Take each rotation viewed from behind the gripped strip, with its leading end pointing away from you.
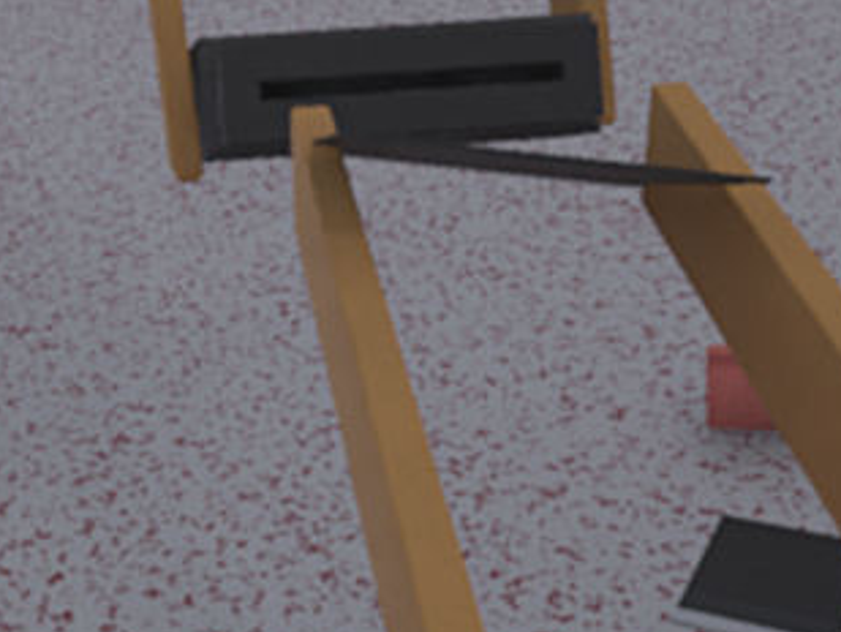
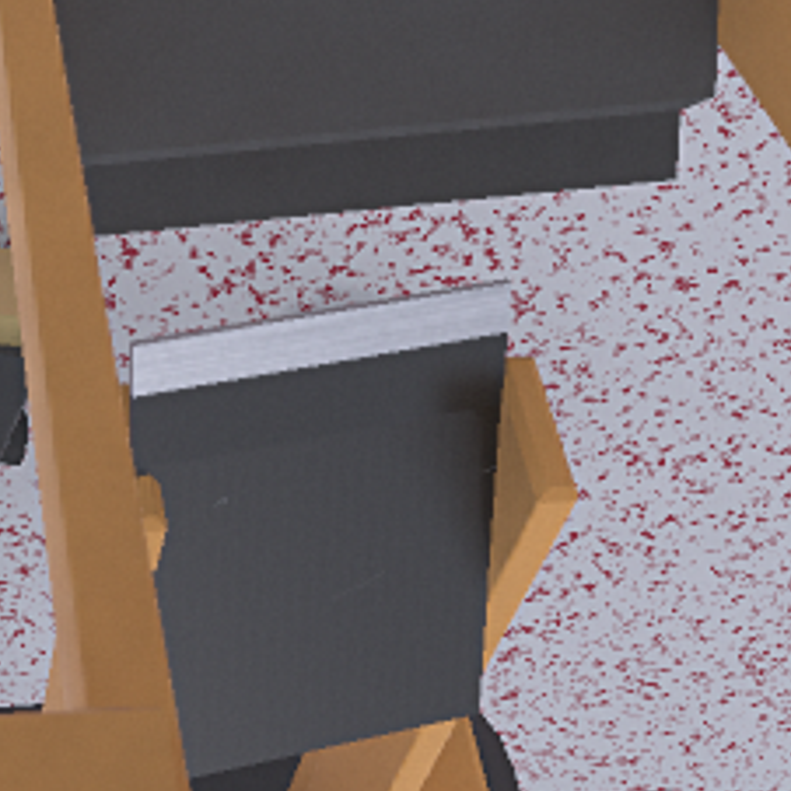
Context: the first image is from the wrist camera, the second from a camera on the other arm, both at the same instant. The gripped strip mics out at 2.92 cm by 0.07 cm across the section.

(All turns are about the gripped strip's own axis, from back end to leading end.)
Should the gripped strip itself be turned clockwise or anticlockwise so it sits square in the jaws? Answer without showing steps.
Anticlockwise
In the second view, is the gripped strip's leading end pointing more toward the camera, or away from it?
Toward
